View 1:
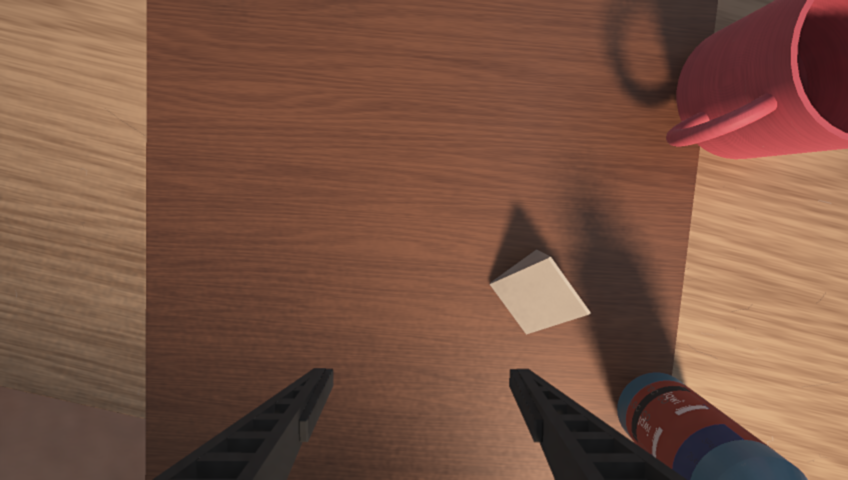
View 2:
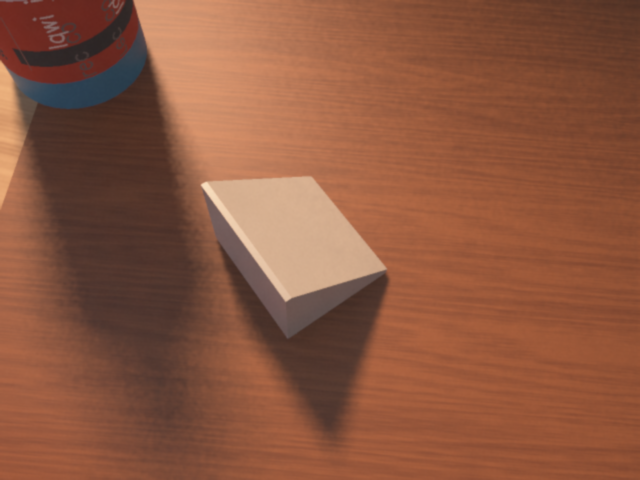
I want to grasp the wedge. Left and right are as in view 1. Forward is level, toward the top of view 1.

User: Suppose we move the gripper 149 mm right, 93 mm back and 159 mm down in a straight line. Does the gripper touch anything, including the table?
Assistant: Yes.
